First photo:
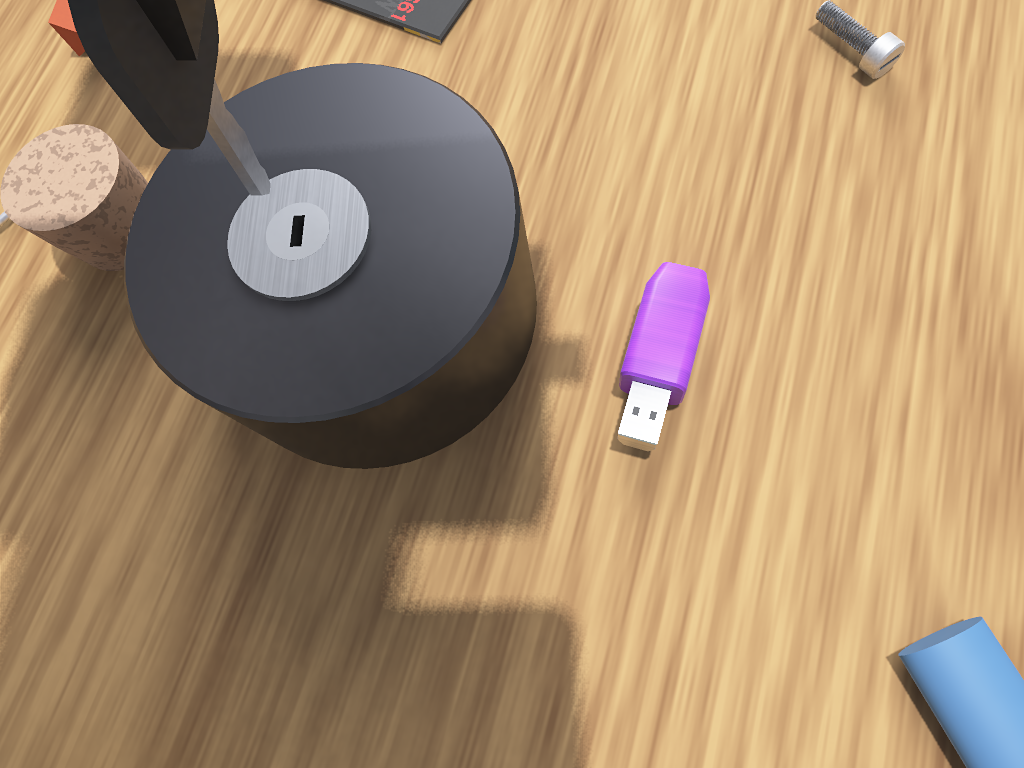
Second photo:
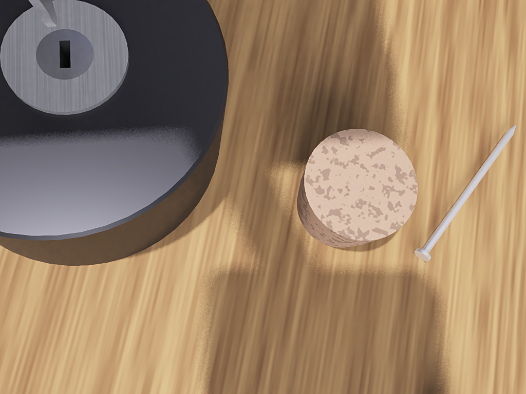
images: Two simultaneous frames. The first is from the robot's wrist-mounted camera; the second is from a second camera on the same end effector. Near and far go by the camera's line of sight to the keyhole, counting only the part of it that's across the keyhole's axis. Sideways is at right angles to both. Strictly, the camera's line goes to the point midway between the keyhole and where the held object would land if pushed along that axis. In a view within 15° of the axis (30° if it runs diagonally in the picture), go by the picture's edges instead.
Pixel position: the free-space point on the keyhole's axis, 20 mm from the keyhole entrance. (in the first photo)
(246, 164)
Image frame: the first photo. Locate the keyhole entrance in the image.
(297, 231)
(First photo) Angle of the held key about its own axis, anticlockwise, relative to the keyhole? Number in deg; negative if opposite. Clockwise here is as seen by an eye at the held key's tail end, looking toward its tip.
0
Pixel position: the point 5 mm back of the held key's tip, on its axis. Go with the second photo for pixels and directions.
(43, 7)
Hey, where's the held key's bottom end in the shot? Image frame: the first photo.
(264, 188)
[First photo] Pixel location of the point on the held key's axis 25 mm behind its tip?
(200, 85)
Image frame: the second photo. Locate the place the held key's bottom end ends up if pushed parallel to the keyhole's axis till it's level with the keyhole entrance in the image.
(65, 54)
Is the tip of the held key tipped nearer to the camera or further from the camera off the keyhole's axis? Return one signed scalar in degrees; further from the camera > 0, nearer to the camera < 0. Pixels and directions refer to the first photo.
+6
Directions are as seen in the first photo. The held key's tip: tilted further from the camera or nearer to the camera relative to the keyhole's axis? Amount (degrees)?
Further, 6 degrees
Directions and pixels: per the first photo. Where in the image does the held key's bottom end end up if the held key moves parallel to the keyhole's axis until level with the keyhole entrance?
(296, 230)
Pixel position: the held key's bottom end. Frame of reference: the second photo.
(52, 22)
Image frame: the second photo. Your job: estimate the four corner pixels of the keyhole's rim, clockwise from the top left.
(59, 40), (70, 40), (70, 67), (59, 68)
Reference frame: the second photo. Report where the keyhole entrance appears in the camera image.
(65, 54)
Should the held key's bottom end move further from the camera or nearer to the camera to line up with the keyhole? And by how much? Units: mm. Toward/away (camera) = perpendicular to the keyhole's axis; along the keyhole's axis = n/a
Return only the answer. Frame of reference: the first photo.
Nearer, 0.2 mm
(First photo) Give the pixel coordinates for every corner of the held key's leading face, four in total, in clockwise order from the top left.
(259, 183), (270, 183), (269, 193), (258, 193)
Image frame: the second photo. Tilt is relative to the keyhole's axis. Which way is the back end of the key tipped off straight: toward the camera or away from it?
The back end is tipped away from the camera.
